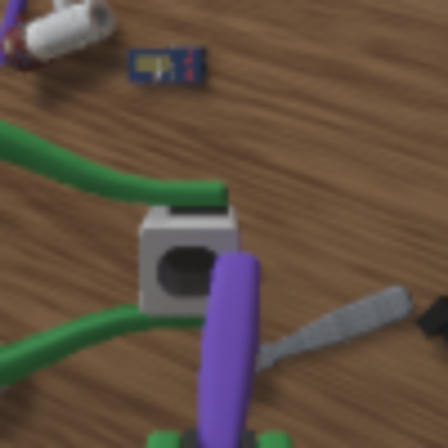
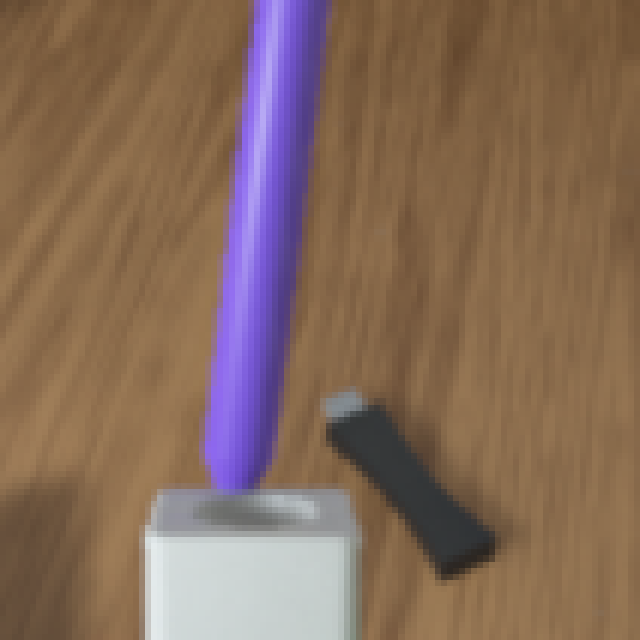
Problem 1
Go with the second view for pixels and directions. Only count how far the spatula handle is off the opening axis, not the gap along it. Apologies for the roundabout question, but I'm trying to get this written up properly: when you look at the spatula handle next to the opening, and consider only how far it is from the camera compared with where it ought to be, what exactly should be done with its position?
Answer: Move it closer to the camera
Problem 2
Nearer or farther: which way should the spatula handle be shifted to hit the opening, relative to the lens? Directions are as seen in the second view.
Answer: Nearer
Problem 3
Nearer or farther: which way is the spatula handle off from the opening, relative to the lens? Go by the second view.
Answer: Farther
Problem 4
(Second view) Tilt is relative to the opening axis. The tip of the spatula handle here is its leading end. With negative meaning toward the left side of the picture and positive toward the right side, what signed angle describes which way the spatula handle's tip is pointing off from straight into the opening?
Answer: -6.6°
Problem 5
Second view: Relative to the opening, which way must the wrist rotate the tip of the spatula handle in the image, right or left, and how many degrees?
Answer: Right, 6.6 degrees
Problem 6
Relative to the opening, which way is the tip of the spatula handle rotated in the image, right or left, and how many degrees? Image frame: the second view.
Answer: Left, 6.6 degrees
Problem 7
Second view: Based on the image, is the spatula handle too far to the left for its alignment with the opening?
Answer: Yes
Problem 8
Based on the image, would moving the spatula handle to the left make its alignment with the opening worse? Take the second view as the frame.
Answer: Yes
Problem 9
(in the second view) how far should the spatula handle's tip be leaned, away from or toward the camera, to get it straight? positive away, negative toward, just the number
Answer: -2.2°
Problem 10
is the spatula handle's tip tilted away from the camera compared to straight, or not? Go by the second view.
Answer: yes
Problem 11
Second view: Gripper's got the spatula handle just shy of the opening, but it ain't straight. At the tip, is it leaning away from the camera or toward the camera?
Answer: Away
